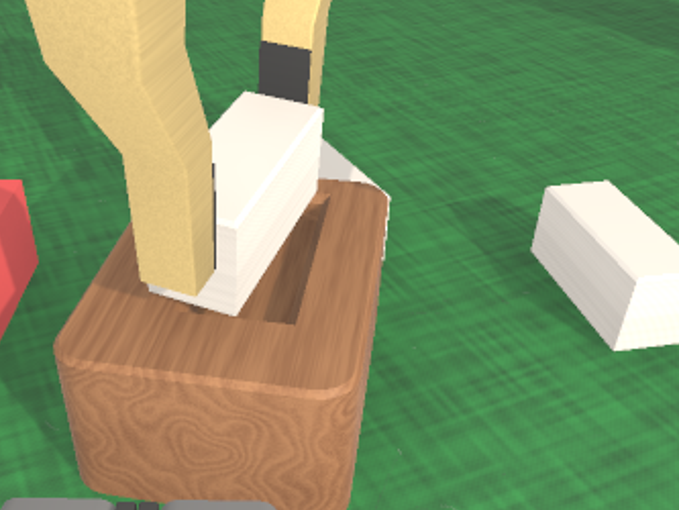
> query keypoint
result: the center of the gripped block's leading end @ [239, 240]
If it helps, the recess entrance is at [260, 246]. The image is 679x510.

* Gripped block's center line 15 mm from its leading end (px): [239, 183]
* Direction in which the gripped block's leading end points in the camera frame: [-0.02, 0.73, 0.69]
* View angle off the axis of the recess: 58 degrees
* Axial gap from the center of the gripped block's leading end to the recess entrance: 2.4 mm
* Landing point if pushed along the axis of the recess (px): [239, 249]
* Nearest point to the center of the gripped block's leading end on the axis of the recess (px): [260, 237]
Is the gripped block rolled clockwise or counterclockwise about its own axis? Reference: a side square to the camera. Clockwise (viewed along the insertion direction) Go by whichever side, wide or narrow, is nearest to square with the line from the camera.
Clockwise
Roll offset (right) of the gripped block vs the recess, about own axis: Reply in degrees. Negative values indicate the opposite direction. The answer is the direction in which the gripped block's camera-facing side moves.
-11
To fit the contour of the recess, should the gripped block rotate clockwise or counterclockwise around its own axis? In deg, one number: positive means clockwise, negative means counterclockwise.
-11
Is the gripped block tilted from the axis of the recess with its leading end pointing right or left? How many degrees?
2 degrees left
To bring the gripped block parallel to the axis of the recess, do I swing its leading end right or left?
Right
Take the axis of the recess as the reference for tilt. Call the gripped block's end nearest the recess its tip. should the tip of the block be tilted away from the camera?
no
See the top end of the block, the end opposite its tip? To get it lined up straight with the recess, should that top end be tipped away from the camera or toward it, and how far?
Away from the camera, 5 degrees.
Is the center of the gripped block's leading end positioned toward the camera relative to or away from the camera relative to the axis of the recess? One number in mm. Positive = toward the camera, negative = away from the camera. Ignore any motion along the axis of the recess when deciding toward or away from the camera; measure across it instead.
1.2
